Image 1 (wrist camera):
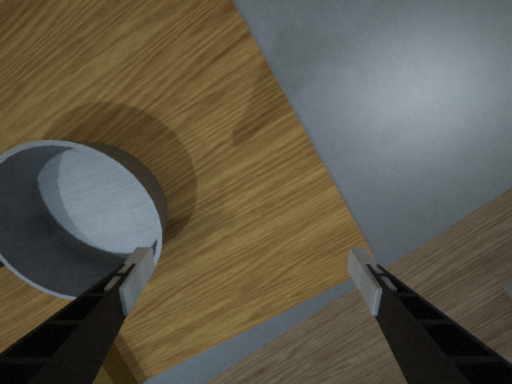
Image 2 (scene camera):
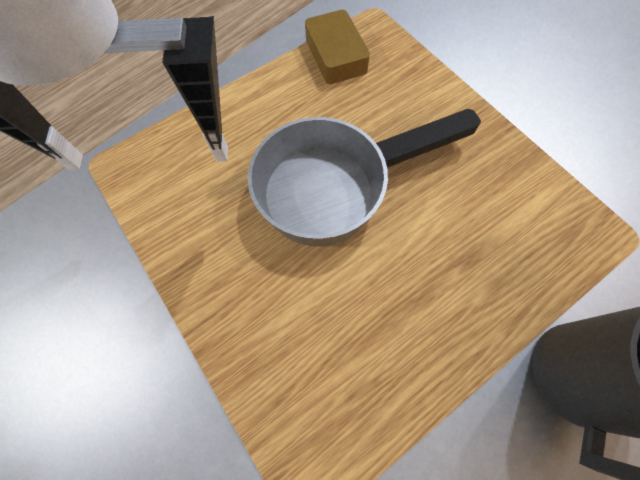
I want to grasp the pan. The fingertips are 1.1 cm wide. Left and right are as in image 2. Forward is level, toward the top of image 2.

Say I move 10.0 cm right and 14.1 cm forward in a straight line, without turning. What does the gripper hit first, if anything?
Nothing
